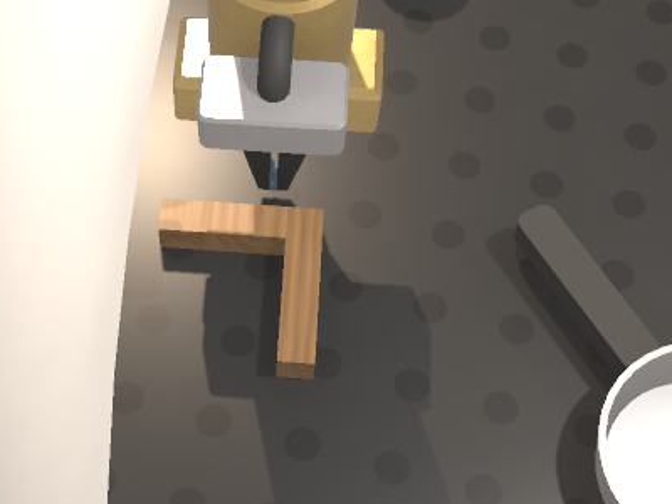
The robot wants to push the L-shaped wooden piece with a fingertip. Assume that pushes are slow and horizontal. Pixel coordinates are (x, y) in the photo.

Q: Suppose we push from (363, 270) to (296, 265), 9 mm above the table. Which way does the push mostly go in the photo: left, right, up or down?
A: left

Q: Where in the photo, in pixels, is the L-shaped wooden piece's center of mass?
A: (267, 263)

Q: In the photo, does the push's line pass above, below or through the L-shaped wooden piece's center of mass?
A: Through it

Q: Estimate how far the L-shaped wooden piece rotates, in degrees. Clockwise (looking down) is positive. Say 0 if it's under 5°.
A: 0
